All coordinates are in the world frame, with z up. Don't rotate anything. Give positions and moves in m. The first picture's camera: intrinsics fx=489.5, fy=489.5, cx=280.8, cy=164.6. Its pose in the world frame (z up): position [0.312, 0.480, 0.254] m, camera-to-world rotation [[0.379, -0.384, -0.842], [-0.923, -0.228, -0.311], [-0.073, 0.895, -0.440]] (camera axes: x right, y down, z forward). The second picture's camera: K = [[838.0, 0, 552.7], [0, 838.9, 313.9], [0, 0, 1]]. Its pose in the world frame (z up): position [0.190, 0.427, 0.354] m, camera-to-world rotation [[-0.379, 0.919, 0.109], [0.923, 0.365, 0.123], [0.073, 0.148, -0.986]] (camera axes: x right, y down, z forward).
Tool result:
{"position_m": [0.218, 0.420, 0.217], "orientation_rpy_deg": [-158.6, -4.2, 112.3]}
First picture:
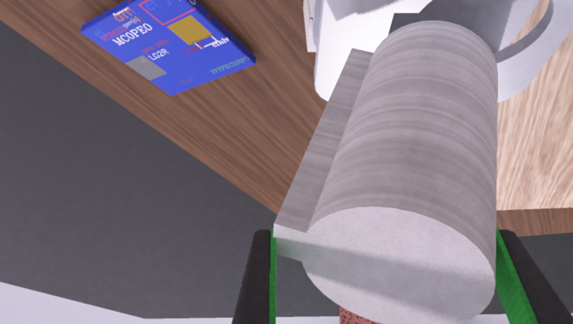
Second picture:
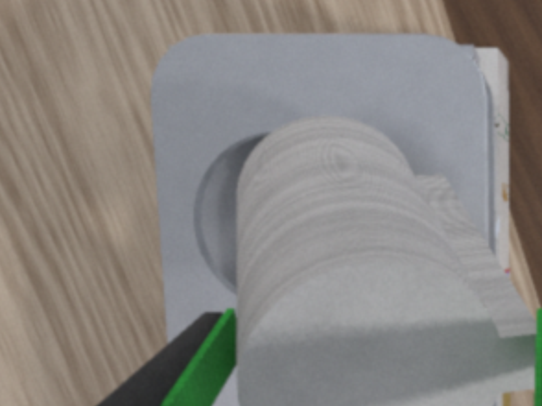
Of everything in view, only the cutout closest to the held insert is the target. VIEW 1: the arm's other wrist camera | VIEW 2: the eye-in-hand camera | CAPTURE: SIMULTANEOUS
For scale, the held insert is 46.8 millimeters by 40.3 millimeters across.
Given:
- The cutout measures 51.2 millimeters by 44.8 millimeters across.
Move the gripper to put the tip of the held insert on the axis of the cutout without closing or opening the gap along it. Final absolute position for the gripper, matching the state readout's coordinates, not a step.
[0.229, 0.407, 0.216]
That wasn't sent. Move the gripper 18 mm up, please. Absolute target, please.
[0.218, 0.420, 0.235]
